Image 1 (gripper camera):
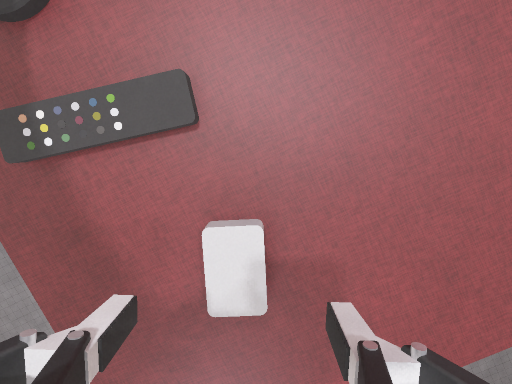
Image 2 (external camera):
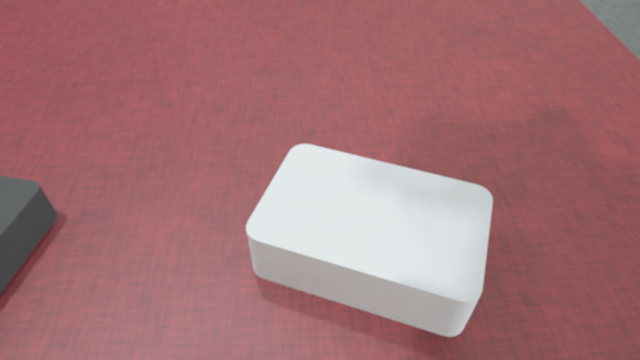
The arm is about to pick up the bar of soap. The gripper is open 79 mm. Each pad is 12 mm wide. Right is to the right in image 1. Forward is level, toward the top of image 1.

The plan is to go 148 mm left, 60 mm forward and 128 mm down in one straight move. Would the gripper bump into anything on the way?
No.
